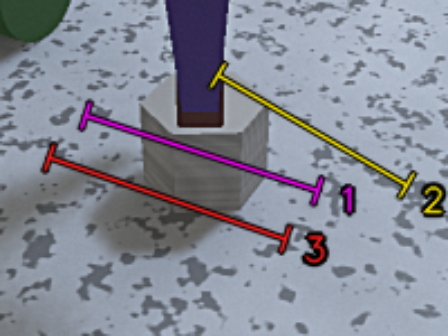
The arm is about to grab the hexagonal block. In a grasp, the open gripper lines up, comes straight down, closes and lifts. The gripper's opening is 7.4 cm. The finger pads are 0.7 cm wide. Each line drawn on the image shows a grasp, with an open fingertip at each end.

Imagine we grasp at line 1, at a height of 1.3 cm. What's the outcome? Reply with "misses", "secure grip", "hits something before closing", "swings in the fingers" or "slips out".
secure grip
